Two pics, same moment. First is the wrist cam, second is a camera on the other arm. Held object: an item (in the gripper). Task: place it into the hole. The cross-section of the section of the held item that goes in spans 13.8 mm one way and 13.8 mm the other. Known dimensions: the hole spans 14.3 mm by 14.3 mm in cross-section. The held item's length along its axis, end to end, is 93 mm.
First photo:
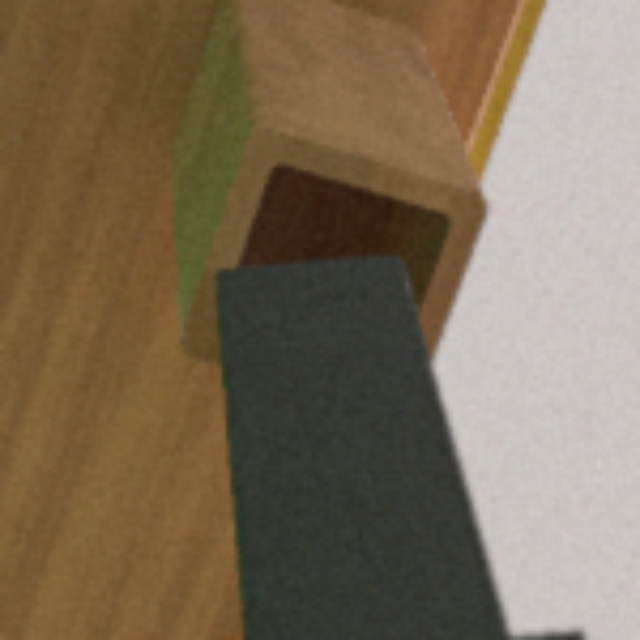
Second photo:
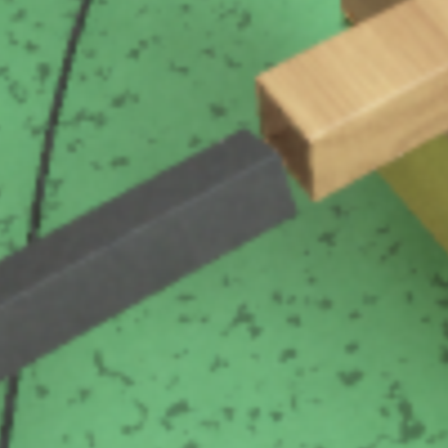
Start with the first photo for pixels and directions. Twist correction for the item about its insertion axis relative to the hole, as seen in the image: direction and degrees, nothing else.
clockwise 22°
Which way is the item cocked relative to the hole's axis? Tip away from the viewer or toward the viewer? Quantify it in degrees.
0°
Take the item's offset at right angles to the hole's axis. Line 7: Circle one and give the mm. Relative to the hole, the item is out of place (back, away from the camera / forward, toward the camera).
Back, away from the camera, 3.4 mm
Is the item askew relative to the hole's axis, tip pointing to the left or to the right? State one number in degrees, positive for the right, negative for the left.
0
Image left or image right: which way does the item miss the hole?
Image left
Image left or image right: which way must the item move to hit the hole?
Image right
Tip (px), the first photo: (314, 350)
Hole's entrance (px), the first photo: (333, 275)
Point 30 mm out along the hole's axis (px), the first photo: (366, 430)
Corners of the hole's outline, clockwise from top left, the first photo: (273, 161), (454, 216), (392, 387), (213, 334)
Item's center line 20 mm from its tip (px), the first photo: (333, 458)
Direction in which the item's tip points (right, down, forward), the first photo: [-0.06, -0.27, 0.96]
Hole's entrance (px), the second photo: (284, 140)
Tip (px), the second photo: (271, 170)
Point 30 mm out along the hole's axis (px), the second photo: (142, 217)
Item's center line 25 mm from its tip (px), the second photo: (151, 235)
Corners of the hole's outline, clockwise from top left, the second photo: (261, 90), (303, 140), (308, 189), (267, 139)
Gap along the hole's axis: 5.6 mm
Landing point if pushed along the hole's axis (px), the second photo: (297, 156)
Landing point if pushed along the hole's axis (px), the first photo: (309, 324)
